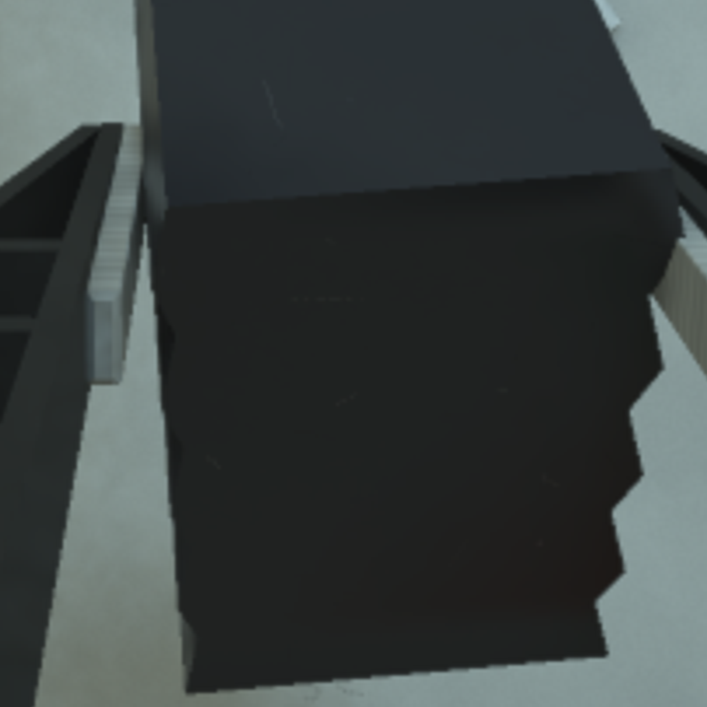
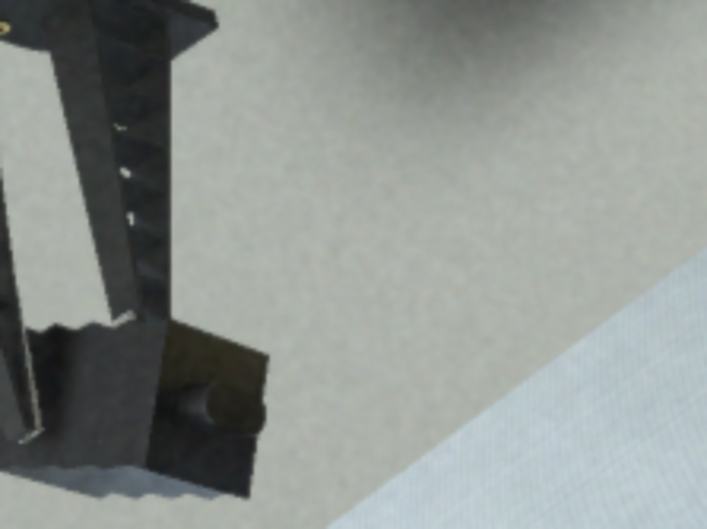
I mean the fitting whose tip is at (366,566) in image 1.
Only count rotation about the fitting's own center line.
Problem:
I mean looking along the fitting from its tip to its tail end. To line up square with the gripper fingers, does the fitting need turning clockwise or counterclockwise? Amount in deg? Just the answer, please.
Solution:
Counterclockwise, 4.9°

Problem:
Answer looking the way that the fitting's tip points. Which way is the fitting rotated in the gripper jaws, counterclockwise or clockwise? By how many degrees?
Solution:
Counterclockwise, 4.9°

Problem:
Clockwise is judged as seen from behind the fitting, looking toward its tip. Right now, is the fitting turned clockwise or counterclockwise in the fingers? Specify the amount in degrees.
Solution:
Counterclockwise, 4.9°

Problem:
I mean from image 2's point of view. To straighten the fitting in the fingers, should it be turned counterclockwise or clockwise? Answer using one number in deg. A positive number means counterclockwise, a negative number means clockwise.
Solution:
4.9
